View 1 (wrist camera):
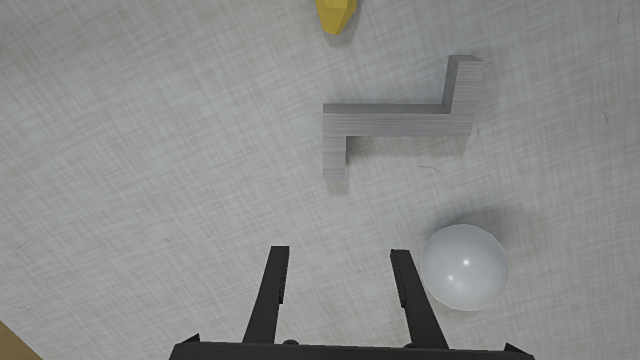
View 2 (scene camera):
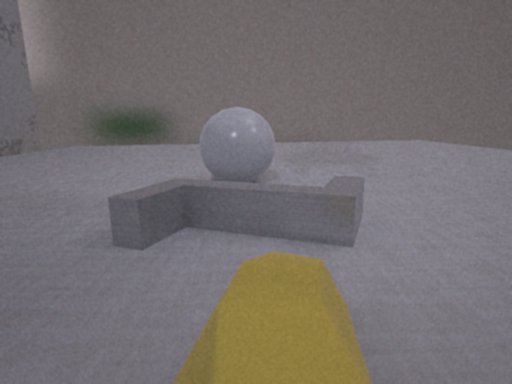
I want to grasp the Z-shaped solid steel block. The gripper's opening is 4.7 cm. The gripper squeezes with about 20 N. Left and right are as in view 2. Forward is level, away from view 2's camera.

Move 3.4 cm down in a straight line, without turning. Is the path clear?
Yes
